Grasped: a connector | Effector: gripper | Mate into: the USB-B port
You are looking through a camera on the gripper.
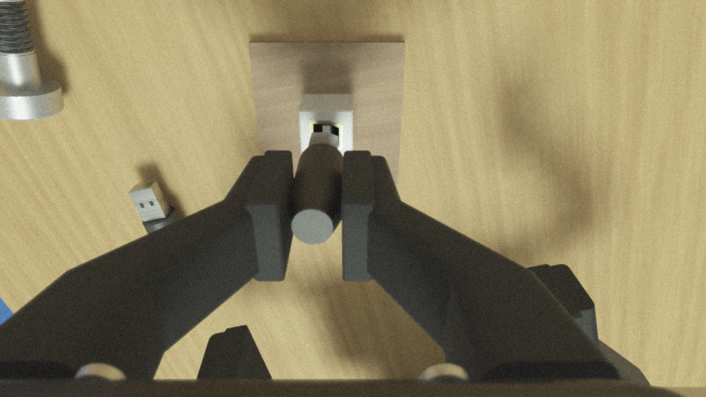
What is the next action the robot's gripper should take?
It's lined up and straight, so slide it straight in.
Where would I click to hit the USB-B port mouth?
[326, 137]
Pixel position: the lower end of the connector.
[325, 145]
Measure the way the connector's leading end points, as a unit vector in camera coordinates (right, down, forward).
[0.01, -0.49, 0.87]
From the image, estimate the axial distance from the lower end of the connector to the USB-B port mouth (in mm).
6
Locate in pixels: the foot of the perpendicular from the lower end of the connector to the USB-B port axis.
[325, 145]
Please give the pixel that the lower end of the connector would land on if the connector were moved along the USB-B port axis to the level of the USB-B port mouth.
[326, 137]
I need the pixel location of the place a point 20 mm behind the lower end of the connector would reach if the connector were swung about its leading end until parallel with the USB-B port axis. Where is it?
[320, 178]
